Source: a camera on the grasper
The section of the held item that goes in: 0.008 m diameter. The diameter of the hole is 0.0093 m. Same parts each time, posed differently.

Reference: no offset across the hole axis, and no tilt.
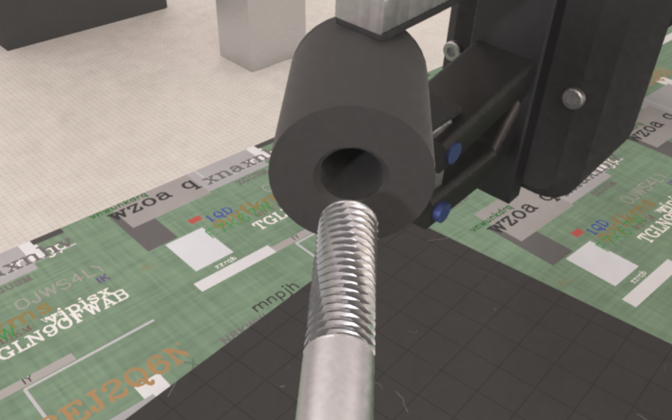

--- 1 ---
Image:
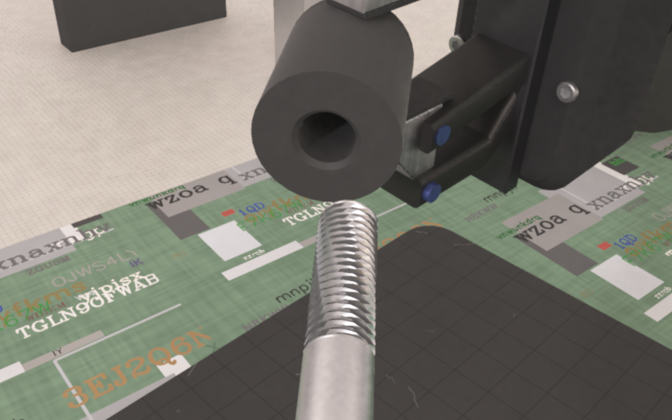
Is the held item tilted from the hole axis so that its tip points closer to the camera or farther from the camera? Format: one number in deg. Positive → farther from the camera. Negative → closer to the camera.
0

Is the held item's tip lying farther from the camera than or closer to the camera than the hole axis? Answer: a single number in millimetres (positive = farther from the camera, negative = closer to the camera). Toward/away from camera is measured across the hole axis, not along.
-2.0

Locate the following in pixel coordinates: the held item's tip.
(348,222)

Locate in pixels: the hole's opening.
(325,140)

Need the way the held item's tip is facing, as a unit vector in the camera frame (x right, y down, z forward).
[0.05, -0.61, 0.79]
